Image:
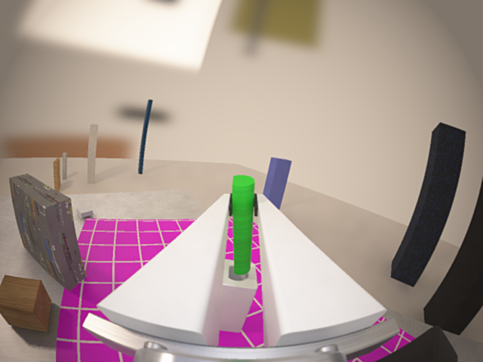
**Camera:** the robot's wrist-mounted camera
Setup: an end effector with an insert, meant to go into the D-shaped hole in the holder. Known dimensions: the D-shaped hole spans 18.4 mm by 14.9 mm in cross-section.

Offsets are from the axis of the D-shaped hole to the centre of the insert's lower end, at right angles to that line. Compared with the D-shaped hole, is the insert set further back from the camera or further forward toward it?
Further back
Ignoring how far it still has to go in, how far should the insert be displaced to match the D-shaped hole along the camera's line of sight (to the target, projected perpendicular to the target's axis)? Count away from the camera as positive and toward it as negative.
-2 mm
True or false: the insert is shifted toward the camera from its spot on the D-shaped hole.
False
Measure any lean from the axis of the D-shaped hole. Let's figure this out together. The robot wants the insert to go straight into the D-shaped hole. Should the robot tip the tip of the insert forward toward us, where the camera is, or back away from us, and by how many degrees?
Forward toward us, 13.0 degrees.
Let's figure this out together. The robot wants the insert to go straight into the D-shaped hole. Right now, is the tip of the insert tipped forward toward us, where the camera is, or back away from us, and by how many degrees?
Back away from us, 13.0 degrees.
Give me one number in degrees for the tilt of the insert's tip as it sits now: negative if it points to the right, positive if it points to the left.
-9.0°
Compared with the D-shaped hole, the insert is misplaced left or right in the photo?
Right
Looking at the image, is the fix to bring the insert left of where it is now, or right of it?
The fix is to bring it left.
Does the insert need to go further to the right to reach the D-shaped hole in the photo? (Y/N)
N
